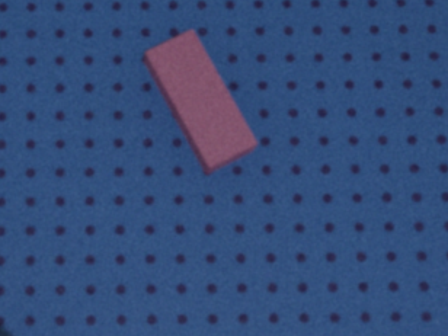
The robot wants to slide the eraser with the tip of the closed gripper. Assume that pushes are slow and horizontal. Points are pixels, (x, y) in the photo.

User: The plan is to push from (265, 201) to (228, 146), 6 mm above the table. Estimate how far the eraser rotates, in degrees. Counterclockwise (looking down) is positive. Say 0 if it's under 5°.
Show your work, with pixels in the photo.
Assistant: In the photo, it goes mostly up.
The center of mass is at (199, 102).
The push's line passes through the center of mass.
Pushing up, through the center of mass, slides it with almost no turn.
Answer: 0
